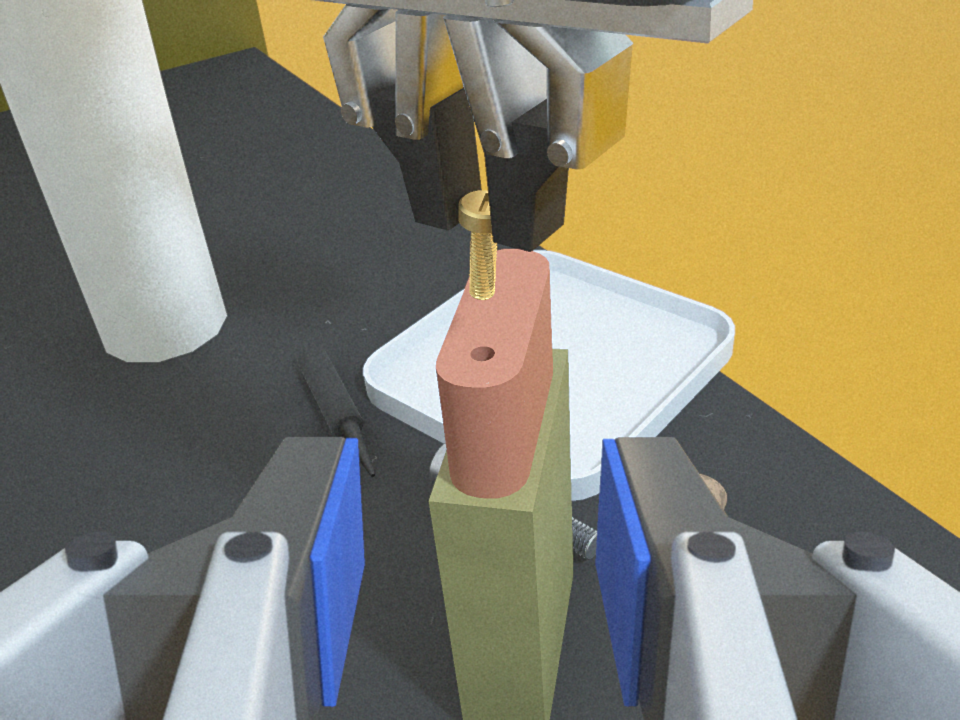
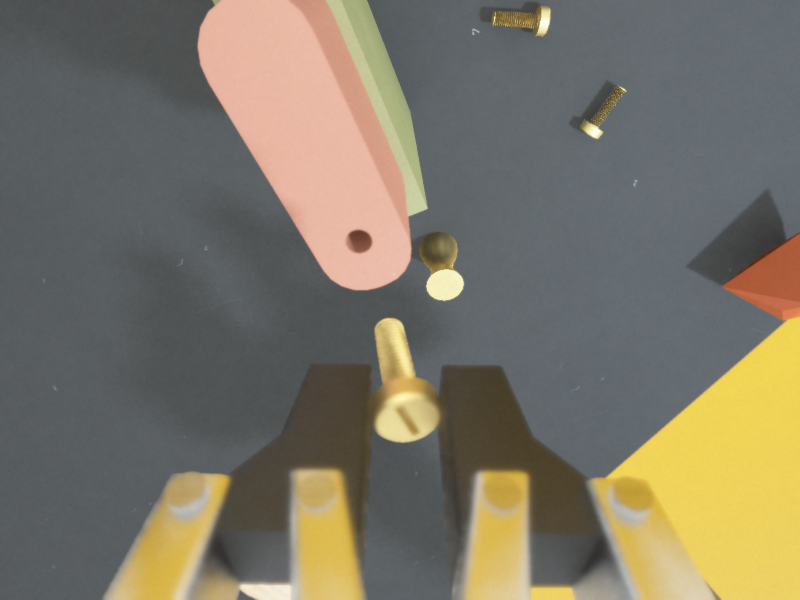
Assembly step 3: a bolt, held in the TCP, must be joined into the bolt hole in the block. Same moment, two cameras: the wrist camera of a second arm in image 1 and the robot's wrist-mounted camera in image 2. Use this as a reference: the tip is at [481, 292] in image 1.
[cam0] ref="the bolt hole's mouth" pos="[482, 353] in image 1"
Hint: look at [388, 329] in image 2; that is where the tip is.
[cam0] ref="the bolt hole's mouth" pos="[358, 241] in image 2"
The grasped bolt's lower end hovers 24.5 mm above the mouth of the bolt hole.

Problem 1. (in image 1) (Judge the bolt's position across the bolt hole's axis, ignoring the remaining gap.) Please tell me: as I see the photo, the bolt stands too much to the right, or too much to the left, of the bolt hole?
Too much to the right
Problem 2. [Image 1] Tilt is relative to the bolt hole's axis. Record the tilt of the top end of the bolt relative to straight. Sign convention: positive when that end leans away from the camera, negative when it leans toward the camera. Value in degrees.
-3.6°
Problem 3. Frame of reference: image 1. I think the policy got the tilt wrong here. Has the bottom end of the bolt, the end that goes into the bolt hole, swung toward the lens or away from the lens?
away
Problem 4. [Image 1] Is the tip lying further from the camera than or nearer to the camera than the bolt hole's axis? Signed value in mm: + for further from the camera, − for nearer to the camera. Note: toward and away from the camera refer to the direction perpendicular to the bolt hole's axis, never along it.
-9.3
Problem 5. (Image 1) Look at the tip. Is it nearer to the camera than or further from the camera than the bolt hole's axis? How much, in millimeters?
nearer, 9.3 mm
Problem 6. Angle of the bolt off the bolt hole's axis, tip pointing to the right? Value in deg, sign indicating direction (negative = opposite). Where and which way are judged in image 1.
-5.7
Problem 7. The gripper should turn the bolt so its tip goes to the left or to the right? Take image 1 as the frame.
So the tip goes to the right.
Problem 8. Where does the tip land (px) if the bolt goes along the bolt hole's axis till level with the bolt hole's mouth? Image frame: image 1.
[489, 375]
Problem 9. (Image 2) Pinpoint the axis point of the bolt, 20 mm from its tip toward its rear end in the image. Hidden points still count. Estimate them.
[404, 402]
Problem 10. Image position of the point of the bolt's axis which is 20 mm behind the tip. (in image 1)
[484, 218]
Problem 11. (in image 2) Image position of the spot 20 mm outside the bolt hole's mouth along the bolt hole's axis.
[355, 289]
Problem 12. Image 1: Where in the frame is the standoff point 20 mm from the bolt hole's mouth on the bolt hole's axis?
[476, 288]
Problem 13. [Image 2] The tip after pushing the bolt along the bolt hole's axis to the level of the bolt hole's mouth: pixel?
[387, 265]
